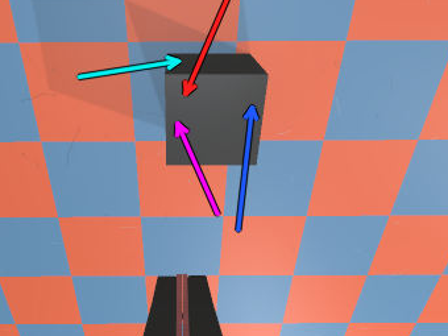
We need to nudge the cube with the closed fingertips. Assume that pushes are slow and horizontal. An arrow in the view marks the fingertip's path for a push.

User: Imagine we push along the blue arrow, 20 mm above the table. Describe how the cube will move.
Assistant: It slides, and turns counterclockwise by about 40° (seen from above).

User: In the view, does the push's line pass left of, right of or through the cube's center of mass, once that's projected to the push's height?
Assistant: Right of it

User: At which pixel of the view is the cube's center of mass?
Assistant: [209, 106]

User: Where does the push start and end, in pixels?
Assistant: From [238, 230] to [252, 107]
